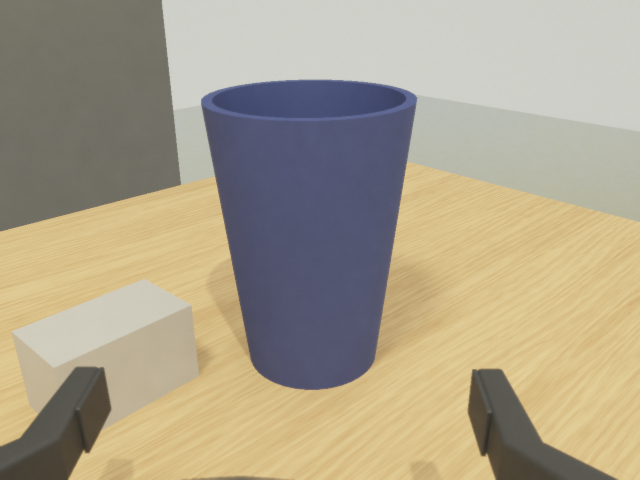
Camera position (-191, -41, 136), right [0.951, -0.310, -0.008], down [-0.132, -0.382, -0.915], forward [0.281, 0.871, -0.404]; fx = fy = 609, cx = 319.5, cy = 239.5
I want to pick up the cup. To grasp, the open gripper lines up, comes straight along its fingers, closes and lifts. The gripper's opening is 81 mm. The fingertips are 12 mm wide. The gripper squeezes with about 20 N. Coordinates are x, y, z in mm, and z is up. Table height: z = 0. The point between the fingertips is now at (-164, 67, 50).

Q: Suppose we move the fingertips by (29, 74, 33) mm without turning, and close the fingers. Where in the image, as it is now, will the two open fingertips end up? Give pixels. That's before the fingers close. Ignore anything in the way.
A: (186, 151) and (438, 151)

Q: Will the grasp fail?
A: No

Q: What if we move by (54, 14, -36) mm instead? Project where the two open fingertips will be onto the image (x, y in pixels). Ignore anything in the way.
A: (319, 421) and (596, 423)

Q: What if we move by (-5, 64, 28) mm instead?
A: (76, 186) and (350, 186)

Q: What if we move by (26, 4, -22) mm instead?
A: (225, 429) and (542, 431)

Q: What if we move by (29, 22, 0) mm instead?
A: (218, 319) and (521, 320)

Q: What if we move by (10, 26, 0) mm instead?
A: (145, 323) and (451, 324)

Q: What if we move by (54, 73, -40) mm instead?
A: (270, 332) and (483, 333)
